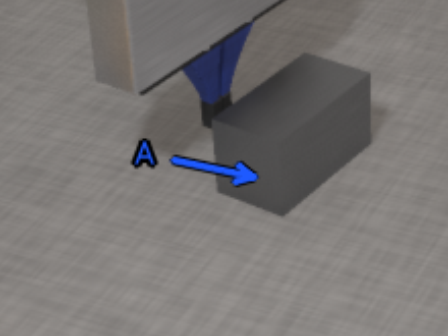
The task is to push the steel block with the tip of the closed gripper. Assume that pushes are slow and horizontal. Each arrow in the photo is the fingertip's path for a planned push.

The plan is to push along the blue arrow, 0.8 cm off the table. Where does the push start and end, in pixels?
From (174, 160) to (253, 176)

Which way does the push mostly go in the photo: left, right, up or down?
right

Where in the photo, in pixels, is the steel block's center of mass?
(294, 131)

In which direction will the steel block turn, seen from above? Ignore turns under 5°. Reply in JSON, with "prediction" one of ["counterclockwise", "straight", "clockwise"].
{"prediction": "counterclockwise"}
